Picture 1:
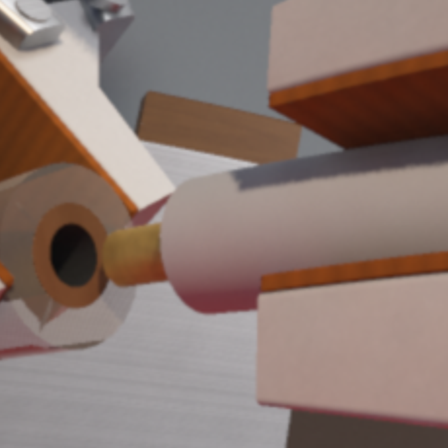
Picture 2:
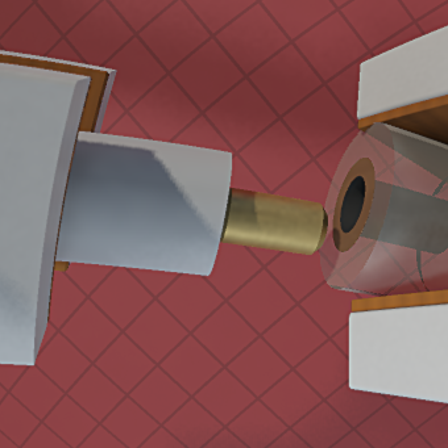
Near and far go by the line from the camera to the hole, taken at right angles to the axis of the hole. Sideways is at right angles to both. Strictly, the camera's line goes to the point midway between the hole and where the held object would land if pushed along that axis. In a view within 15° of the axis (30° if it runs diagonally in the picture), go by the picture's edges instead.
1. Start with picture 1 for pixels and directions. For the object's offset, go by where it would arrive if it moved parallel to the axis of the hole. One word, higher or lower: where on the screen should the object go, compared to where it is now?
higher

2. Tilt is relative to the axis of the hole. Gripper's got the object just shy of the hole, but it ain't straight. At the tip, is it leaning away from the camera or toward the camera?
Toward

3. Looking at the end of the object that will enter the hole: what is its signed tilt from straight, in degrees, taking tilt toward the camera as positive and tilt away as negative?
2°

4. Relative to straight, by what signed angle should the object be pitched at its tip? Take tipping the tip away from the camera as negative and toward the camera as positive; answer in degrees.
-2°

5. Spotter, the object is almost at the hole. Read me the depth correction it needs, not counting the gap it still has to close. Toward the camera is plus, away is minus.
+3.2 mm

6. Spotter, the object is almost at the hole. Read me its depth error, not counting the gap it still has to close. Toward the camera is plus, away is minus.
-3.2 mm

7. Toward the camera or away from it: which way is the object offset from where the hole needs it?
Away

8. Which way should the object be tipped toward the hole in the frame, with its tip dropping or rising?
dropping
